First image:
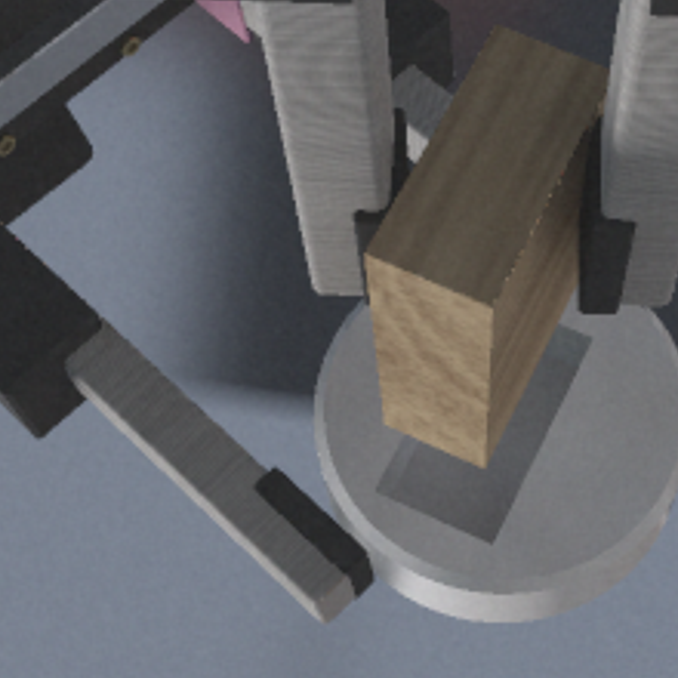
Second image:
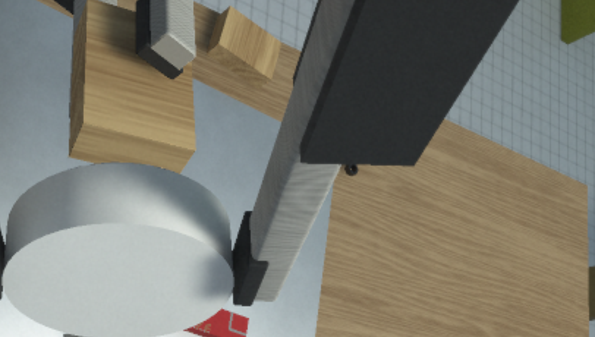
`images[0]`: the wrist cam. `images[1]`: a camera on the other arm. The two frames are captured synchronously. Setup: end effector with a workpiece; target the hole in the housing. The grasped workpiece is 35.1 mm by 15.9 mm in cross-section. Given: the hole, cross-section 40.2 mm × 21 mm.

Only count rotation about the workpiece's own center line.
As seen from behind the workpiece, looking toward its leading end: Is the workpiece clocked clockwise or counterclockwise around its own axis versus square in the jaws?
clockwise
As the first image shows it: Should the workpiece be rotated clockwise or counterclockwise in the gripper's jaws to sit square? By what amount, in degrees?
23.3 degrees counterclockwise
